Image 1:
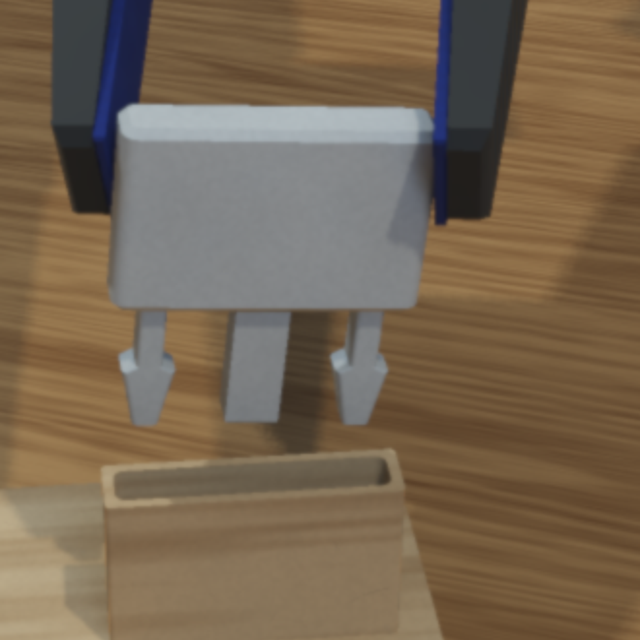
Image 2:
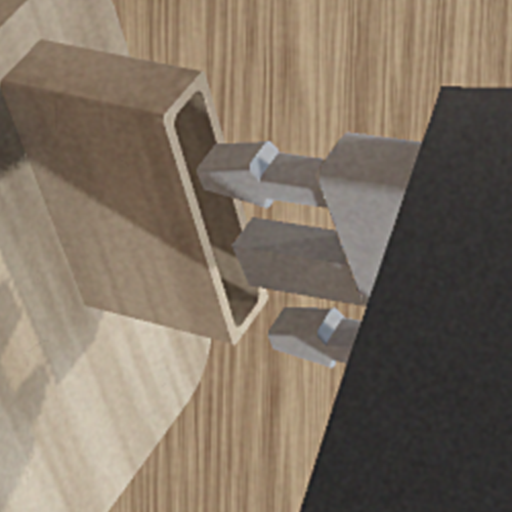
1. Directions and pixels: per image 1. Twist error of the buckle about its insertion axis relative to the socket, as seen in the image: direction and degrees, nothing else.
counterclockwise 2°

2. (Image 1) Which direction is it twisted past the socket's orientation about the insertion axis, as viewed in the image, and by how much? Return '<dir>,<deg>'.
counterclockwise,2

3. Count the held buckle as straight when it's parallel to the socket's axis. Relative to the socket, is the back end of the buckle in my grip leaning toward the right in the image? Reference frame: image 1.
Yes

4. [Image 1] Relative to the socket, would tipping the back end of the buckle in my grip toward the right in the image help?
No

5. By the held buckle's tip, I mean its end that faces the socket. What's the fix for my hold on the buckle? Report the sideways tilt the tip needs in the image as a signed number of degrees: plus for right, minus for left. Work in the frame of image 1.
5°

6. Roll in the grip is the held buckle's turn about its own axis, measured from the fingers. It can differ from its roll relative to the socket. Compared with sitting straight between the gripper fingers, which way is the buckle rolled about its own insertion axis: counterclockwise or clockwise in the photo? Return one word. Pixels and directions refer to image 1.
counterclockwise

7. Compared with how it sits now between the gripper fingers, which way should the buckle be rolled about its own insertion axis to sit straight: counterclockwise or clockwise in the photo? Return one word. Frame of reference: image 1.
clockwise

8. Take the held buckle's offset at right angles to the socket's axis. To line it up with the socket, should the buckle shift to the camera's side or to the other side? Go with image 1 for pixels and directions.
the camera's side
